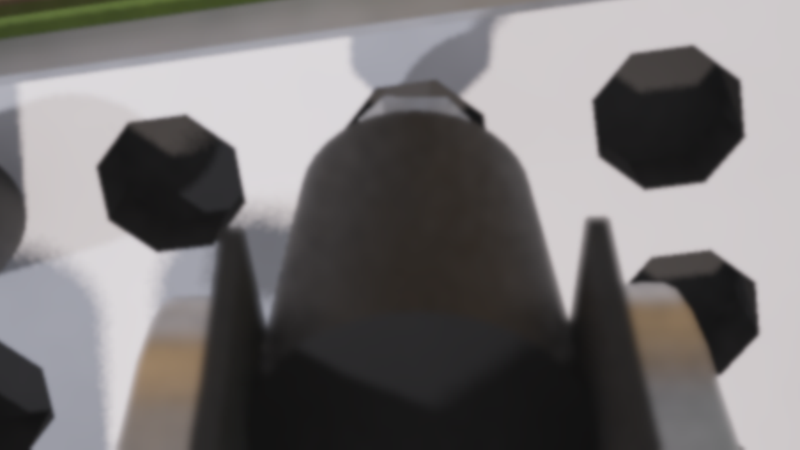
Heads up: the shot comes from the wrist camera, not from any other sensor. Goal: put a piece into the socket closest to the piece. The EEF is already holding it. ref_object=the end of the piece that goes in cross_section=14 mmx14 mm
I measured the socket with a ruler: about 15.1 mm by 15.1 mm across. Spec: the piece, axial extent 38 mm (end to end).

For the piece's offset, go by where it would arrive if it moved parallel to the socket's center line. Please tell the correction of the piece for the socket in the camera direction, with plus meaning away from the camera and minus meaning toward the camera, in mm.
+2 mm
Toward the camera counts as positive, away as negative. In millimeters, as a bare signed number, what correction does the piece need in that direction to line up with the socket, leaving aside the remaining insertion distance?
-2
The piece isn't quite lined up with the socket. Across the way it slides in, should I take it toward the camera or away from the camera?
away
